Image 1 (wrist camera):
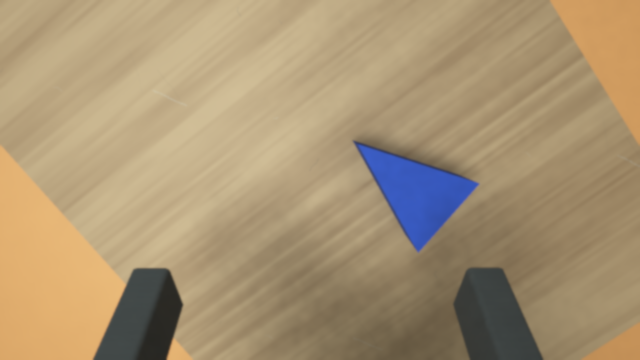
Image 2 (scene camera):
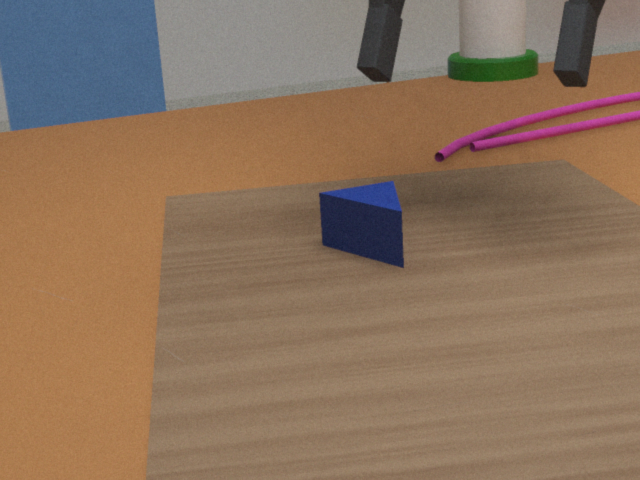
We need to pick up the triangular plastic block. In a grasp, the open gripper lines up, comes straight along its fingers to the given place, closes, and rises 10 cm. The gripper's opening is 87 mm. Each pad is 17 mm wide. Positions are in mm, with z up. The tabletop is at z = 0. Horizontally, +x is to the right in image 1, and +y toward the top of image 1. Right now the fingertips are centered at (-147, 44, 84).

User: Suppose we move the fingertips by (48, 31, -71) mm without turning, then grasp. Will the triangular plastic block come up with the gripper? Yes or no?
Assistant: Yes

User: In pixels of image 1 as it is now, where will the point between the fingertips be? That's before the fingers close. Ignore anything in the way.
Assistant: (419, 160)

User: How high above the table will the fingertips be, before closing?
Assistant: 13 mm

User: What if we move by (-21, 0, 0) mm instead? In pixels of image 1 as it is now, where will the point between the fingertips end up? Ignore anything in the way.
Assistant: (251, 287)

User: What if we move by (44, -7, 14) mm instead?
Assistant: (477, 334)
